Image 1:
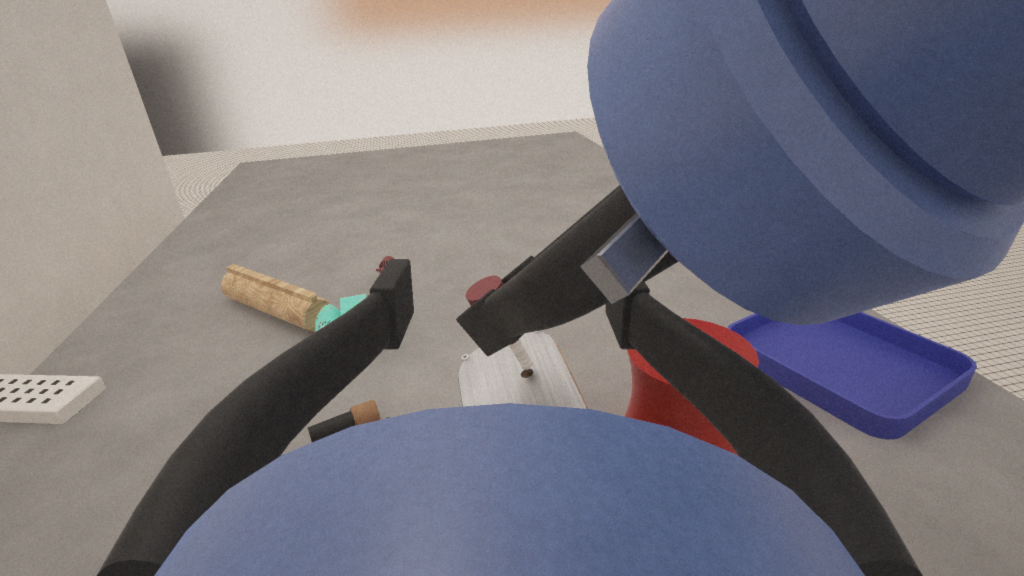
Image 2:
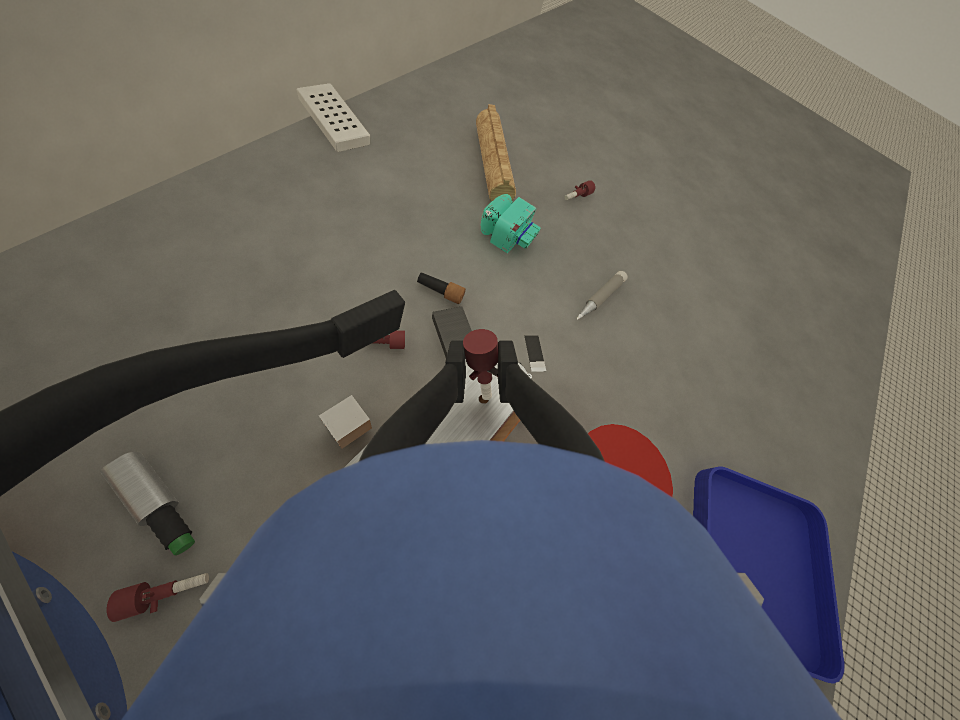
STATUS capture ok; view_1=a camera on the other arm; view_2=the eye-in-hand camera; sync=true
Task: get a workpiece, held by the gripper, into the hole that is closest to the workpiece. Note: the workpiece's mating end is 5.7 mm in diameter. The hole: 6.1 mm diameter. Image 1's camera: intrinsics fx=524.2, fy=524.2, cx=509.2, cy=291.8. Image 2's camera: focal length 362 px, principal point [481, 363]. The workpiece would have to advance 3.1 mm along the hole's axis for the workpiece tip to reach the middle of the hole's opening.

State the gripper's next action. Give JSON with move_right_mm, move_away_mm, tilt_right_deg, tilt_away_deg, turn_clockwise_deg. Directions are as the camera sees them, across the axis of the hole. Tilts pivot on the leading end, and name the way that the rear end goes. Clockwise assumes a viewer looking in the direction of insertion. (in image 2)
{"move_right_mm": -1.8, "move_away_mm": -0.1, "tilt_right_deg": 5, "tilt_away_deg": -6, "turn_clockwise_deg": 0}
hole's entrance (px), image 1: [527, 373]
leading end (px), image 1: [527, 365]
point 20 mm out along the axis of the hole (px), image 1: [513, 338]
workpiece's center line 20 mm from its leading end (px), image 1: [508, 332]
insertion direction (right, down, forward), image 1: [0.30, 0.82, 0.49]
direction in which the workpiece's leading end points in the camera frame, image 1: [0.42, 0.78, 0.46]
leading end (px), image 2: [487, 396]
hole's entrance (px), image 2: [483, 398]
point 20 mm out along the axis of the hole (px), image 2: [483, 380]
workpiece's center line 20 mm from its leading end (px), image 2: [484, 373]
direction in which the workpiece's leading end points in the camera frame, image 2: [0.08, 0.65, 0.76]
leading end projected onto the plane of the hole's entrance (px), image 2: [486, 398]
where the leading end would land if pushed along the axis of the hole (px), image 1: [529, 370]
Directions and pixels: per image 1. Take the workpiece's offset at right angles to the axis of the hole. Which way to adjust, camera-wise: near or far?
Near.
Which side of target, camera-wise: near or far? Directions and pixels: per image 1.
Far.
